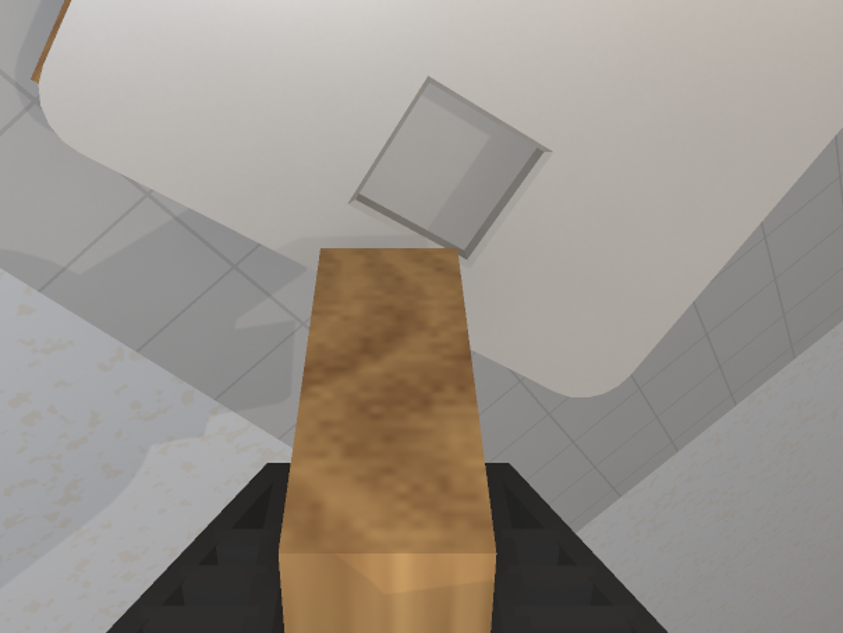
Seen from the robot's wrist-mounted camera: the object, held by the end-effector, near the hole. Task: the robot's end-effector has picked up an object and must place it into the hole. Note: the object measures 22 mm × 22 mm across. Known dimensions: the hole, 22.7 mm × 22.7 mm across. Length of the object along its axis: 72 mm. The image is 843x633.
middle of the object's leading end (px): (389, 308)
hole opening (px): (449, 178)
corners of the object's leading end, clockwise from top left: (320, 248), (457, 248), (453, 364), (325, 364)
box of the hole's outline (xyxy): [355, 84, 545, 262]
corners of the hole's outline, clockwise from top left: (430, 84), (545, 154), (467, 262), (355, 202)
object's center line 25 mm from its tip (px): (388, 390)
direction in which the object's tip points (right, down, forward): [0.00, -0.54, 0.84]
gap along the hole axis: 10 mm
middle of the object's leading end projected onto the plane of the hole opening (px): (384, 281)
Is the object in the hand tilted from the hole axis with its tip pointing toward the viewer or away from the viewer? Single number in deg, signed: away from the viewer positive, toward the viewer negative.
2.3
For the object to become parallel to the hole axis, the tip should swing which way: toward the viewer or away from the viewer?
toward
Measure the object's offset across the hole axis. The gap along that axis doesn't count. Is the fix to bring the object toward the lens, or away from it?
Toward the lens, 16 mm.
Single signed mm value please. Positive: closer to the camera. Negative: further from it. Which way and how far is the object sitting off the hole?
-16
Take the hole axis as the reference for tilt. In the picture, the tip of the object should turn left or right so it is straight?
left
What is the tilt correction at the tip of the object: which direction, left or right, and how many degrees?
Left, 4.4°
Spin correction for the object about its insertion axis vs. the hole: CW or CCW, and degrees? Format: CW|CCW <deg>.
CW 31.8
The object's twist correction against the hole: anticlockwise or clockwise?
The twist correction is clockwise.
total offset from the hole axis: 22 mm
